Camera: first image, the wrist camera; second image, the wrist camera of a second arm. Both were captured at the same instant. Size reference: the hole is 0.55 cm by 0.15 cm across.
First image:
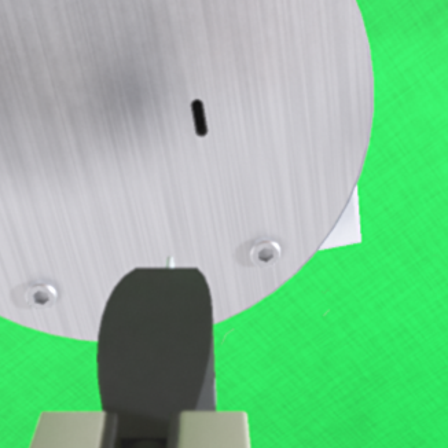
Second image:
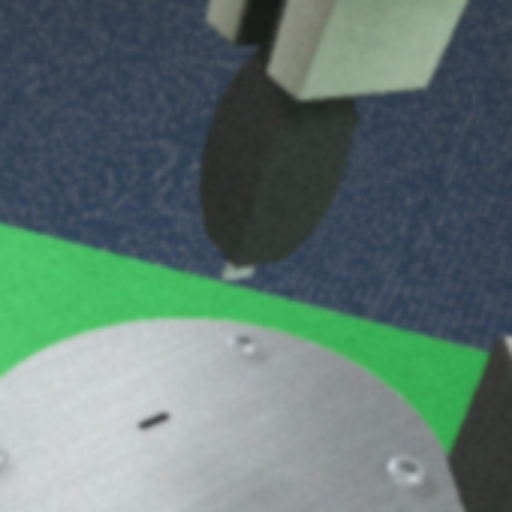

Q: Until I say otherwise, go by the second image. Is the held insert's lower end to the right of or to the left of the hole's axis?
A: right

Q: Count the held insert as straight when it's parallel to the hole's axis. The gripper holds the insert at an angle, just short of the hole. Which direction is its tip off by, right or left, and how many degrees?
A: Left, 10 degrees

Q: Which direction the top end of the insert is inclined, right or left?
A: It is inclined to the right.

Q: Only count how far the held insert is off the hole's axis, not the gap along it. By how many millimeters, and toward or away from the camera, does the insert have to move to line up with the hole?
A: 1.1 mm away from the camera.

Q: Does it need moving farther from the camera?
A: Yes.

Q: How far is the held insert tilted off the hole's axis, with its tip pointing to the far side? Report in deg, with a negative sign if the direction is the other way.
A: +3

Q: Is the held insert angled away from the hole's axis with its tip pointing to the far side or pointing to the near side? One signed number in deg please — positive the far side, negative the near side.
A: +3
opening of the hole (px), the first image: (199, 118)
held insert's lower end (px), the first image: (171, 270)
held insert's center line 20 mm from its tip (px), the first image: (159, 374)
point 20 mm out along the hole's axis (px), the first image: (213, 172)
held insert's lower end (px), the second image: (236, 276)
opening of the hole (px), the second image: (153, 421)
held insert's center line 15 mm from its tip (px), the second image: (264, 187)
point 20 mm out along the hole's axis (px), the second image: (155, 320)
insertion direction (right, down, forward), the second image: [0.02, 0.82, 0.57]
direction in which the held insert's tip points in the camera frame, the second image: [-0.15, 0.76, 0.63]
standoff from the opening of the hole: 29.3 mm
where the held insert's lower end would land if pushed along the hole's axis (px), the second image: (225, 429)
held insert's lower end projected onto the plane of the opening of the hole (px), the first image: (157, 177)

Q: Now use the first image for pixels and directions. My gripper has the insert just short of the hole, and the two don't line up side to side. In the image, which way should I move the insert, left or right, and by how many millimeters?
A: Right, 8.1 mm

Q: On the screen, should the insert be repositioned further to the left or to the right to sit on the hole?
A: It should be repositioned further to the right.

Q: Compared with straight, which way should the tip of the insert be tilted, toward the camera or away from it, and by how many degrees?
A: Away from the camera, 6°

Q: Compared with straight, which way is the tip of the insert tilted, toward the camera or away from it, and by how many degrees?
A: Toward the camera, 6°

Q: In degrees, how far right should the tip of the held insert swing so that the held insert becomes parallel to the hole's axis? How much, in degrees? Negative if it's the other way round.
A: -9

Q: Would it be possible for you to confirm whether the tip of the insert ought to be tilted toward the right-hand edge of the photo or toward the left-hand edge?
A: It ought to be tilted toward the left-hand edge.
